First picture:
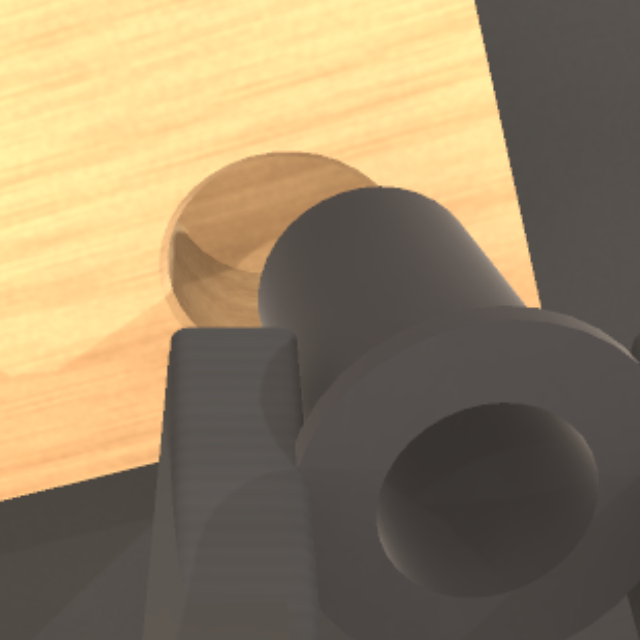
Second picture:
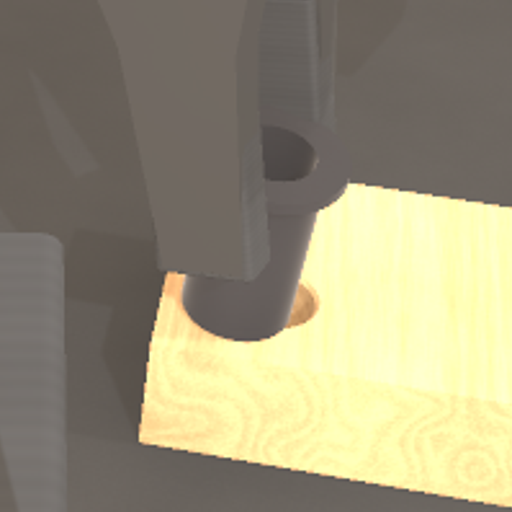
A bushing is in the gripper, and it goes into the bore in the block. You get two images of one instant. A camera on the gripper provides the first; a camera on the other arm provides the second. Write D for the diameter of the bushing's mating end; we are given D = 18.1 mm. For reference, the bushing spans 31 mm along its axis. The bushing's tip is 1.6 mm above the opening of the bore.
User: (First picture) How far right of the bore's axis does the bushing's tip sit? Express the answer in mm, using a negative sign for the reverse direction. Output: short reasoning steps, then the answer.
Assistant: Tip at [369, 292], bore at [284, 265]
Gap along the axis ≈ 1.6 mm
Pushed straight in, it lands at [367, 283]
Its miss has a component of 79.1 px right
Scale that way ≈ 12.45 px/mm
Offset = 79.1 / 12.45 = 6.4 mm
So: 6.4

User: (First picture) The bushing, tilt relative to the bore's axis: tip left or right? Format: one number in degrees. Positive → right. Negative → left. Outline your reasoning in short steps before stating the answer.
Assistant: Tip at [369, 292]
30 mm back along its center line: [482, 493]
If it were straight, that would be at [423, 537]
The difference has a component of 65.0 px right
At about 16.41 px/mm, that's 65.0 / 16.41 = 4.0 mm
Its back end leans asin(4.0 / 30) = 8° that way, so its tip points left
So: -8

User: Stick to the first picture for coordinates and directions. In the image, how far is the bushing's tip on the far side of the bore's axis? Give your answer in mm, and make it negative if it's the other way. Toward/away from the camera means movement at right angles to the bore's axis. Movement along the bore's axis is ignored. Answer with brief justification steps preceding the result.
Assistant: The first picture: tip at [369, 292], bore at [284, 265]
The second picture: tip at [235, 302], bore at [259, 294]
Let g be the gap along the axis, d the offset away from the first picture's camera, and s the offset to the right in the first picture
s ≈ 6.4 mm
In the first picture it looks 3.0 mm out along the axis: 0.49 g + 0.87 d - 0.05 s = 3.0
In the second picture it looks -2.0 mm out along the axis: 0.84 g + 0.05 d - 0.54 s = -2.0
Solving: g = 1.6 mm, d = 2.9 mm
So: 2.9

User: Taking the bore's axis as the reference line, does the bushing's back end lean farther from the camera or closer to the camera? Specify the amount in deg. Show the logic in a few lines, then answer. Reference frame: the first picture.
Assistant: Tip at [369, 292]
30 mm back along its center line: [482, 493]
If it were straight, that would be at [423, 537]
The difference has a component of 31.1 px closer to the camera
At about 12.62 px/mm, that's 31.1 / 12.62 = 2.5 mm
Its back end leans asin(2.5 / 30) = 5° that way, so its tip points farther from the camera
So: closer, 5°
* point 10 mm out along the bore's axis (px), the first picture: [292, 331]
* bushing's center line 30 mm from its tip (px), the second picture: [271, 158]
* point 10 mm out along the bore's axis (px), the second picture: [267, 243]
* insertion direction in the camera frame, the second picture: [-0.07, 0.86, 0.50]
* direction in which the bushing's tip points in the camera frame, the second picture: [-0.11, 0.78, 0.62]
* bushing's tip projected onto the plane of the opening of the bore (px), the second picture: [234, 310]
